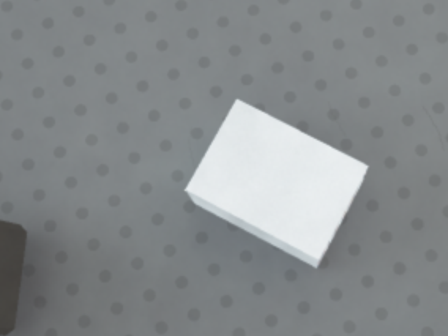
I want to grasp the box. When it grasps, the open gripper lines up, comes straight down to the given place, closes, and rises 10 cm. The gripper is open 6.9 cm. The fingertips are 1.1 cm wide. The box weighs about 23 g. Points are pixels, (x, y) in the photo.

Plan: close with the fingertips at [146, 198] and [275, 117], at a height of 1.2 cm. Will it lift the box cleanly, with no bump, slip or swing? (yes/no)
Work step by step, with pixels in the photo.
Way in: clear.
The fingers overlap it by 2.0 cm from their tips.
They meet a corner or a slope.
That's too steep for friction to hold.
Answer: no
